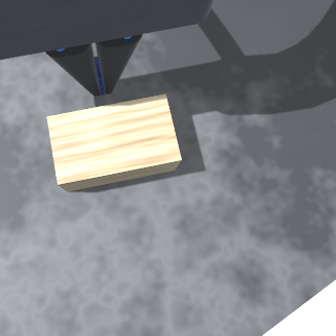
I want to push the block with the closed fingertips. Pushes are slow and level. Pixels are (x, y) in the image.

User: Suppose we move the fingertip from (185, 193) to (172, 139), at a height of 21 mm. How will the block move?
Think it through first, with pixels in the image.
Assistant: In the image, it goes mostly up.
The center of mass is at (114, 144).
The push's line passes right of the center of mass.
Pushing up, right of the center of mass, turns it counterclockwise.
Answer: It slides, and turns counterclockwise by about 25° (seen from above).
